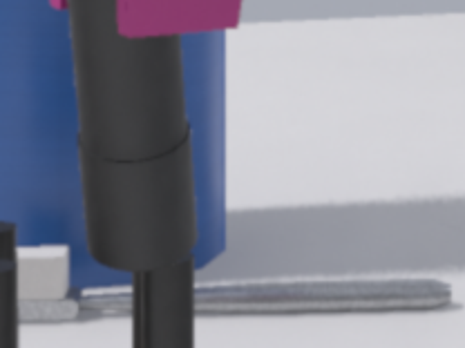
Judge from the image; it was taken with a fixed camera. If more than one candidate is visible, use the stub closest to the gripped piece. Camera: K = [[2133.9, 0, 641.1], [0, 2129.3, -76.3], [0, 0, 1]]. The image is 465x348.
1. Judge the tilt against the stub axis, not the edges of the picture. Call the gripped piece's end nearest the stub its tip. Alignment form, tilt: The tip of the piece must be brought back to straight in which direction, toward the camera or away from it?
The tip must be brought back 21° toward the camera.
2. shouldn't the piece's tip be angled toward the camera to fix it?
yes
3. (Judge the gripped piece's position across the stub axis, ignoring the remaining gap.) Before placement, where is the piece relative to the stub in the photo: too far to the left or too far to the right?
It's too far to the left.
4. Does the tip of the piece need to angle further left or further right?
Further left
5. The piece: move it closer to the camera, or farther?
Farther
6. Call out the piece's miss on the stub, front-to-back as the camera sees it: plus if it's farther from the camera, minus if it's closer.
-2 mm
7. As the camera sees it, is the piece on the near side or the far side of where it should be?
the near side
